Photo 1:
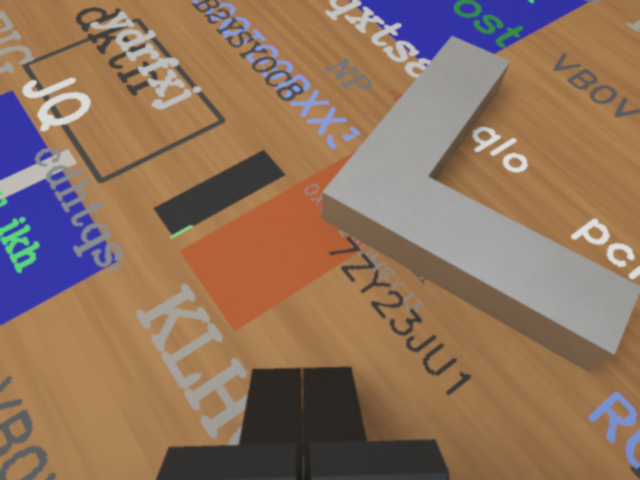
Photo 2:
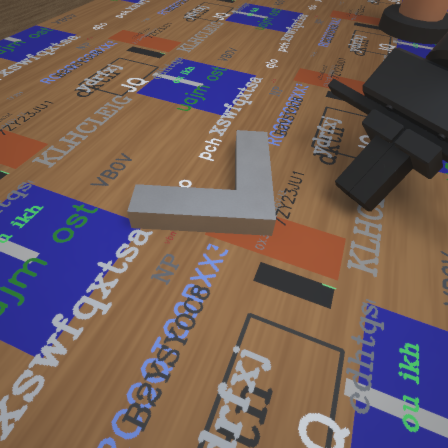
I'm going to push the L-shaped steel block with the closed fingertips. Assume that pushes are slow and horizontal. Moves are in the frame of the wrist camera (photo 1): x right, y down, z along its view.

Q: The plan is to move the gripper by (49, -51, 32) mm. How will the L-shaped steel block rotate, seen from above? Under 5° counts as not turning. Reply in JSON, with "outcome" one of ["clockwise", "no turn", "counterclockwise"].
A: {"outcome": "counterclockwise"}

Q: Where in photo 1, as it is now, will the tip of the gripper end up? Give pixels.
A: (466, 205)

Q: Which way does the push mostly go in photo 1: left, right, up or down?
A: up
